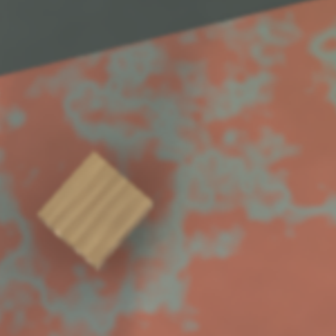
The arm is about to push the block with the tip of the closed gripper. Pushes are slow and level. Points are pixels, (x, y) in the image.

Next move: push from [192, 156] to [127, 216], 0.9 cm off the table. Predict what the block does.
It slides, and turns clockwise by about 30° (seen from above).
